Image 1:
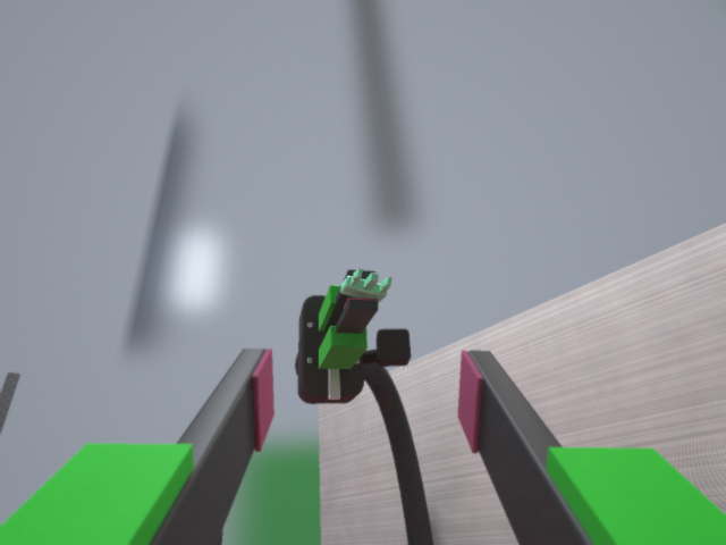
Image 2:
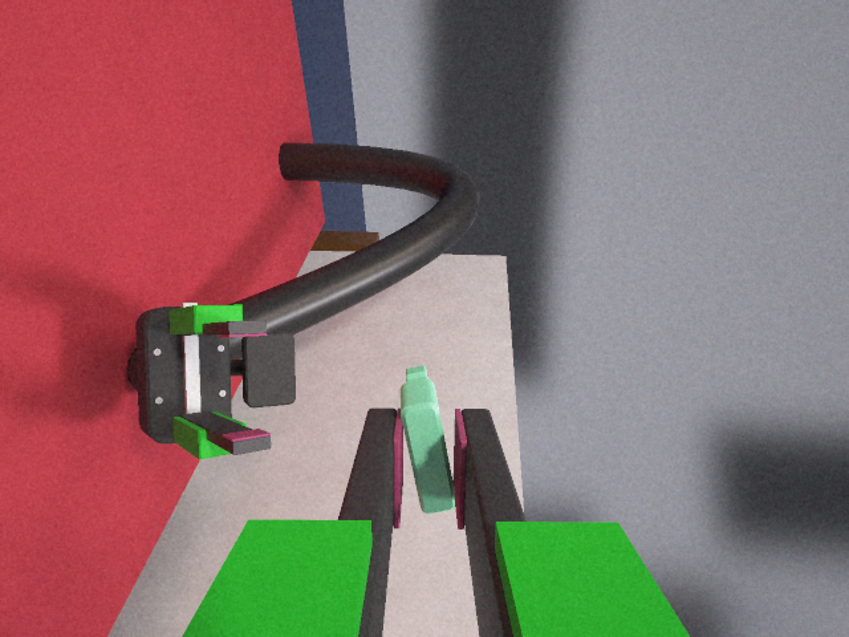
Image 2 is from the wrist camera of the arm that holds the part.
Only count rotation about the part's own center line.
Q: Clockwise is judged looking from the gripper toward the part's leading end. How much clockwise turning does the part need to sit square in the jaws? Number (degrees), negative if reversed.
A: 11.0

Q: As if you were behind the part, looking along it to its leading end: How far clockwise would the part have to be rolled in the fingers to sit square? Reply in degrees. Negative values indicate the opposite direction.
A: 11.0

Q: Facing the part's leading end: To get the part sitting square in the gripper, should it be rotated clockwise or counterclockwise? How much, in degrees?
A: counterclockwise, 11.0°
